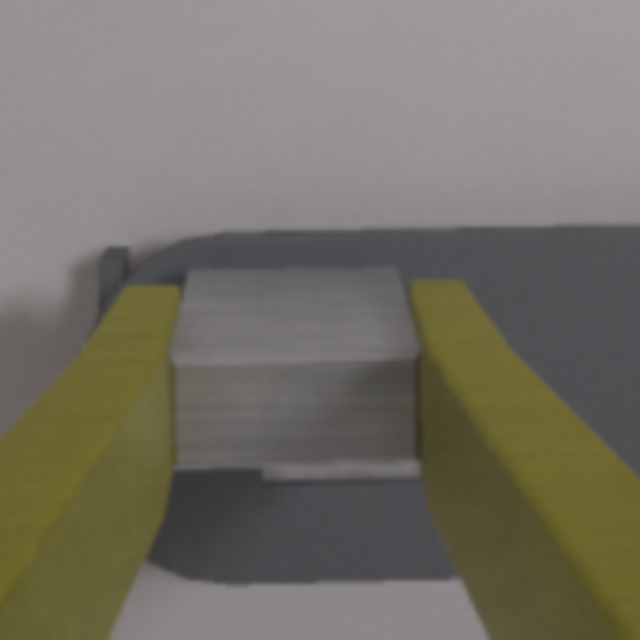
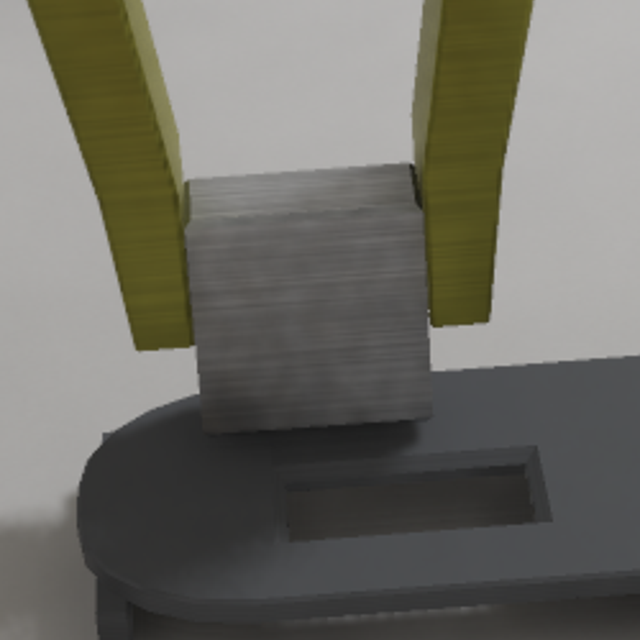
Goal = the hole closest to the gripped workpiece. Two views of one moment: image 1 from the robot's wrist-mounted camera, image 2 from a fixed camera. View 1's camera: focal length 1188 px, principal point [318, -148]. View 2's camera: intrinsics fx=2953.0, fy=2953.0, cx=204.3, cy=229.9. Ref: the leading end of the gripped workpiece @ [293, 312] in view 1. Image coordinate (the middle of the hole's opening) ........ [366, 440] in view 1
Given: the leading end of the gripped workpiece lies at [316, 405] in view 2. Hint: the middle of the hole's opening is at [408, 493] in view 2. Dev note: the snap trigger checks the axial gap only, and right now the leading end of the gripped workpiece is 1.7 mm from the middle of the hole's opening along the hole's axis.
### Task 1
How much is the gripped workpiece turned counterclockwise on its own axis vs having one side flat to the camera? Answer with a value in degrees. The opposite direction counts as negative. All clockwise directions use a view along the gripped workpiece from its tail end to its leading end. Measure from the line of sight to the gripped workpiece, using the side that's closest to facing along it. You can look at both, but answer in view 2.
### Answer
0
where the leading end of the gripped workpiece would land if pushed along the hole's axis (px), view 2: [317, 418]

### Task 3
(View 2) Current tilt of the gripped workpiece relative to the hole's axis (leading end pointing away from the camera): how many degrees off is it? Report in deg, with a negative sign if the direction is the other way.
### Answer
-1
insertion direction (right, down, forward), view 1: [-0.03, 0.00, 1.00]

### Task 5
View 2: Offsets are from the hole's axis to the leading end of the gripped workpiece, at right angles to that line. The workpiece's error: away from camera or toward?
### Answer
Away from the camera.
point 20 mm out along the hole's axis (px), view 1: [380, 538]
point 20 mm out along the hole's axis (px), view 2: [397, 318]

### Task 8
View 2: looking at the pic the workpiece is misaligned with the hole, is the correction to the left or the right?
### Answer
to the right

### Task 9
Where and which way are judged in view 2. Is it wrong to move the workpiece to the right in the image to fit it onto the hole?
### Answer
No
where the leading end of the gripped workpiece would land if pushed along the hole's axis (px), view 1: [293, 307]
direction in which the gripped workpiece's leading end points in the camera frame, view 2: [0.08, 0.89, 0.45]
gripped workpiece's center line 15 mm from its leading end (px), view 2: [307, 278]
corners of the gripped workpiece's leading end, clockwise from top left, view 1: [194, 273], [389, 269], [390, 351], [195, 356]
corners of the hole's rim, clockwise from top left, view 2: [284, 472], [525, 453], [537, 515], [288, 534]
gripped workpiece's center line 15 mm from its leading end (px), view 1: [294, 367]

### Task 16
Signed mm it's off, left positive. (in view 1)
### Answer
7.3 mm
